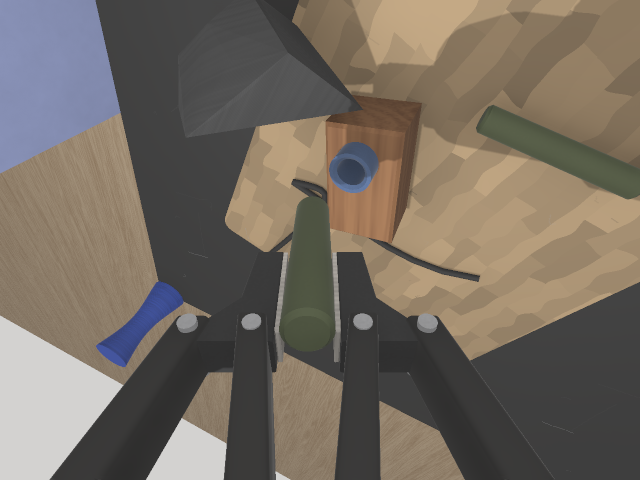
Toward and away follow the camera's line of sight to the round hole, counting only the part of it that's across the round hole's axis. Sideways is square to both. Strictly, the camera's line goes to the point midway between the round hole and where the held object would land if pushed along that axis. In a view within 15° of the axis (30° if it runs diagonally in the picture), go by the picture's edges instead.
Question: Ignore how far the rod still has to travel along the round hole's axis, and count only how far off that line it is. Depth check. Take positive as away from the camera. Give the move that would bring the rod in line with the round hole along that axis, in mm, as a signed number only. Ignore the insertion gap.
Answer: -4.1
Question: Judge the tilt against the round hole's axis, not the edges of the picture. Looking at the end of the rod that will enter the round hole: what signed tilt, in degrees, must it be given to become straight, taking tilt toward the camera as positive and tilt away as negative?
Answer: 24°
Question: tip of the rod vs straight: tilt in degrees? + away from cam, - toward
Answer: +24°
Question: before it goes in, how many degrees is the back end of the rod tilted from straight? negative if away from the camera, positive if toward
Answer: +24°
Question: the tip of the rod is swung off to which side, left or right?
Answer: left
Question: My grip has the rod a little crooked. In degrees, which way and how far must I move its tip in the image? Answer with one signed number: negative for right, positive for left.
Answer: -13°
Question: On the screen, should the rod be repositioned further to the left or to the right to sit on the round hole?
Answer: It should be repositioned further to the right.
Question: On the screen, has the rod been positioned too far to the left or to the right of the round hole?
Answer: It has been positioned too far to the left.
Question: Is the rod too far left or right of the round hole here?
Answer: left
